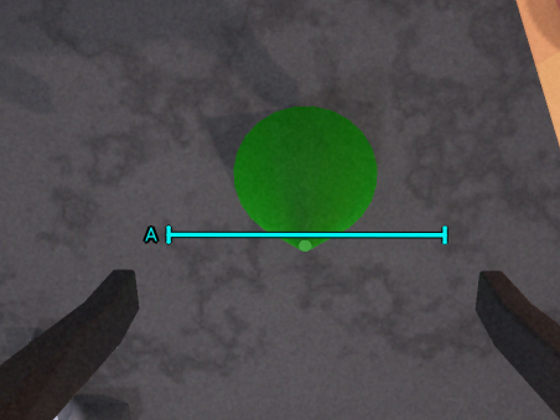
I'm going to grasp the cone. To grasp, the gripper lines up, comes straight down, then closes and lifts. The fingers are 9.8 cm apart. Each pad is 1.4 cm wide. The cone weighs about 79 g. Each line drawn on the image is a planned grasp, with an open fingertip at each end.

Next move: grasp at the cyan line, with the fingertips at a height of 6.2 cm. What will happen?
It's held firmly, and lifts cleanly.
